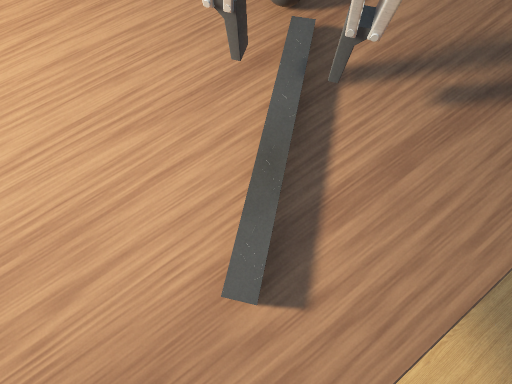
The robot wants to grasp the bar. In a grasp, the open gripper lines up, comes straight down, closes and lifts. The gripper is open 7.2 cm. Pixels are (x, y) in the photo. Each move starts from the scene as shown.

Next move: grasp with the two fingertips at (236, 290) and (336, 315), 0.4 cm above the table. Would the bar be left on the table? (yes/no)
yes

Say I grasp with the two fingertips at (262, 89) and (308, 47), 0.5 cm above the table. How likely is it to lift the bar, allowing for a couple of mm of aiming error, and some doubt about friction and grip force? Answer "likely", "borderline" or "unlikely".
unlikely

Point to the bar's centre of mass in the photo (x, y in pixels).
(277, 135)

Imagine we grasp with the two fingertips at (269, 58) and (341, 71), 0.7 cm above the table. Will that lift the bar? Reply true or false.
true

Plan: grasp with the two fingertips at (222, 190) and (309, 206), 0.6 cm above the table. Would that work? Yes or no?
Yes

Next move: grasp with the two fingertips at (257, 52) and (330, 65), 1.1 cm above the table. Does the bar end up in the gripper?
Yes

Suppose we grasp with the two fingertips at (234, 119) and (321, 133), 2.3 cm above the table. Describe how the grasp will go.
The fingers miss it, and close on air.

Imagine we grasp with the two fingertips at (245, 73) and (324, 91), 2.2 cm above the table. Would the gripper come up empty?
Yes.
